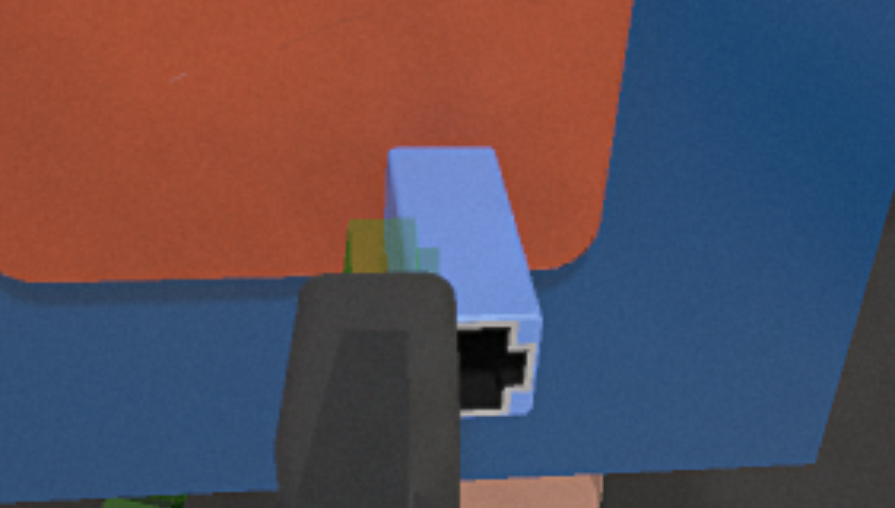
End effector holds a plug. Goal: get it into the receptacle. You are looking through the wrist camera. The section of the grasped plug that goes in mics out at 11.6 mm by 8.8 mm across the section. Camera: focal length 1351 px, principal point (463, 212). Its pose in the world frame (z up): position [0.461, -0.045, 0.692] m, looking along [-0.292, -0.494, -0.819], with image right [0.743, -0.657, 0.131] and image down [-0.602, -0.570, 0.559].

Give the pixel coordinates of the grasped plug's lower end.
(384, 267)
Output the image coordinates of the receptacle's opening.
(475, 369)
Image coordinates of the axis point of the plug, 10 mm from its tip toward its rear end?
(381, 322)
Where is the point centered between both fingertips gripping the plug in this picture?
(383, 478)
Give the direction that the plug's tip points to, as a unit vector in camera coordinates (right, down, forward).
[-0.02, -0.47, 0.88]
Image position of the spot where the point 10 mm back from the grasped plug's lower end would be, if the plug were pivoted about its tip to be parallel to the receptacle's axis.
(393, 330)
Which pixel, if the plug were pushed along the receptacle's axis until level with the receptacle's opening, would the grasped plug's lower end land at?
(382, 255)
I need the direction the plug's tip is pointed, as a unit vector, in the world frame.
[0.01, -0.15, -0.99]
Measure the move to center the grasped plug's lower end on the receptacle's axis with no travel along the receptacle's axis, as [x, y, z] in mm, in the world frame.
[-3.7, -18.6, 0.0]
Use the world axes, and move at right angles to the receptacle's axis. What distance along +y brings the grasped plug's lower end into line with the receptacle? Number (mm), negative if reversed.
-18.6
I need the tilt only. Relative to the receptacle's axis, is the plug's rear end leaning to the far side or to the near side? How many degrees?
near side, 7 degrees
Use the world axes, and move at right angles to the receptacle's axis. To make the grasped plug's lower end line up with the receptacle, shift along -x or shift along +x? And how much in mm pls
-x, 3.7 mm
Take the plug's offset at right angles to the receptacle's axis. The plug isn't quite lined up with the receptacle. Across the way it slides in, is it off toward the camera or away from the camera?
toward
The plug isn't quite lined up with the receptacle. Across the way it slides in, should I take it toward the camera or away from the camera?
away
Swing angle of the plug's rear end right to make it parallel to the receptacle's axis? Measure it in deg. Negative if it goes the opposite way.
5
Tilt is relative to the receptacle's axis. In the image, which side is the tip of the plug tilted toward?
Right
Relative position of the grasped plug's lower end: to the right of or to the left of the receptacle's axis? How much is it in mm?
left, 7.5 mm
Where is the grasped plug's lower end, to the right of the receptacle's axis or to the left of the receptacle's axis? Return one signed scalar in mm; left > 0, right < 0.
7.5
